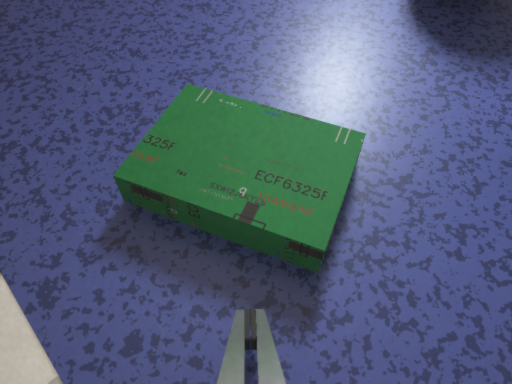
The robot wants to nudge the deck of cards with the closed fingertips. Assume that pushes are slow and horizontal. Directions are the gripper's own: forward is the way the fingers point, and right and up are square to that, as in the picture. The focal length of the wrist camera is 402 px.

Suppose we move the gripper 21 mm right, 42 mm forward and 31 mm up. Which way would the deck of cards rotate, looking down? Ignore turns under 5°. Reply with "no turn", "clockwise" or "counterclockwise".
counterclockwise
